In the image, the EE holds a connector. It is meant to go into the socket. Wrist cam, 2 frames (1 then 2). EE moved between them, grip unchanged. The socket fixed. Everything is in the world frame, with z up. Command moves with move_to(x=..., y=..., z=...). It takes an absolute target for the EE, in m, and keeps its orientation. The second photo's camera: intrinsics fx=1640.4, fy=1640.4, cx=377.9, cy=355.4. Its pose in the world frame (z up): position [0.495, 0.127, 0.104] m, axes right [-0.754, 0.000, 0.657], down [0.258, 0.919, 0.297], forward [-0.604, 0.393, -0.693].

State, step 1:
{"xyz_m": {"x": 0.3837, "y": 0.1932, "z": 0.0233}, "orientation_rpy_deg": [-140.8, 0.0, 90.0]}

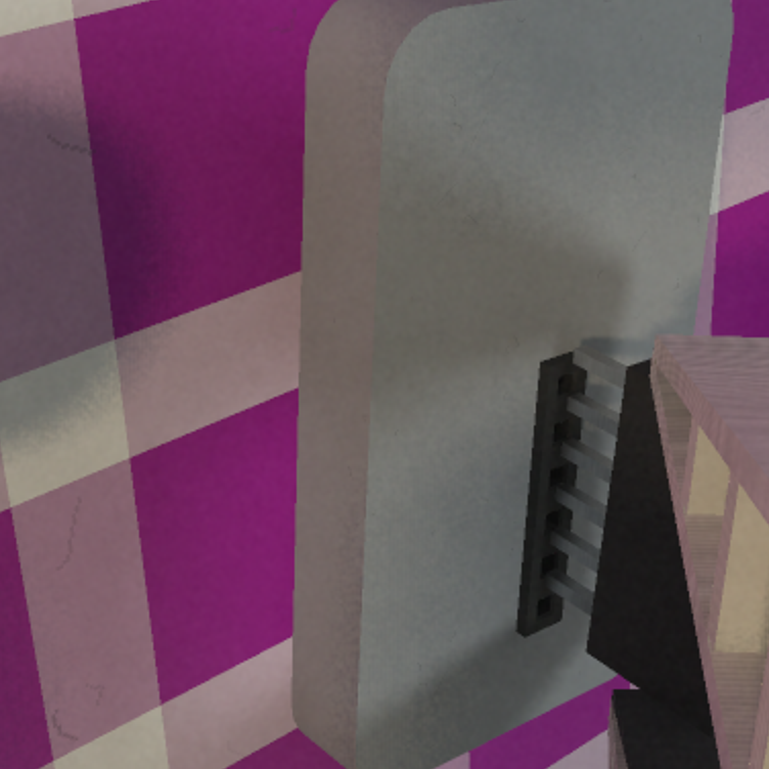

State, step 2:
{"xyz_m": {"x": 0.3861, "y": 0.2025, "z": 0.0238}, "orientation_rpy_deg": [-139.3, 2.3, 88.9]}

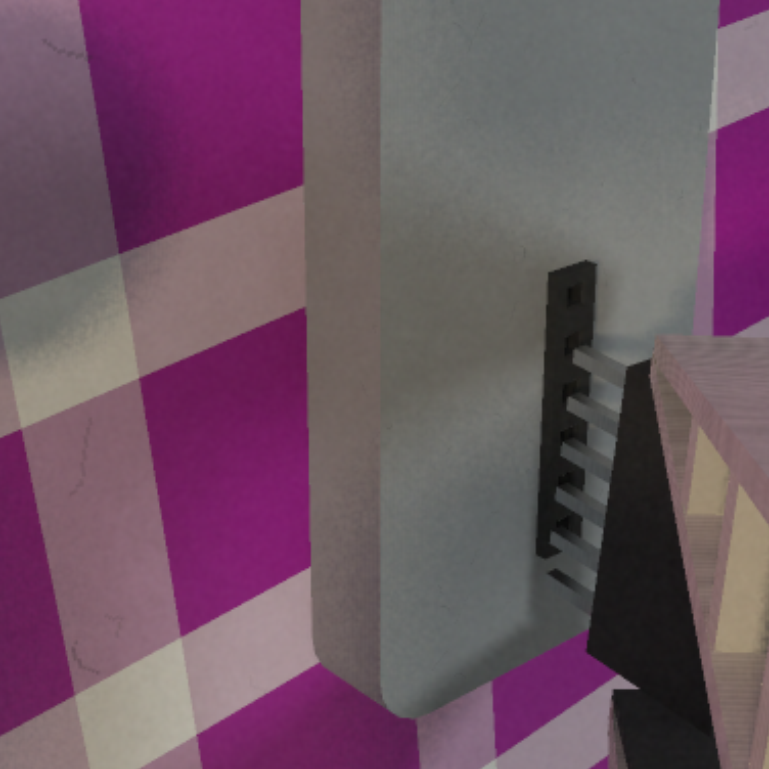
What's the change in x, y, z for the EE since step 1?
{"x": 0.0024, "y": 0.0093, "z": 0.0005}
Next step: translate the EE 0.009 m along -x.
move_to(x=0.3771, y=0.2025, z=0.0238)
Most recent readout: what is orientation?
[-139.3, 2.3, 88.9]
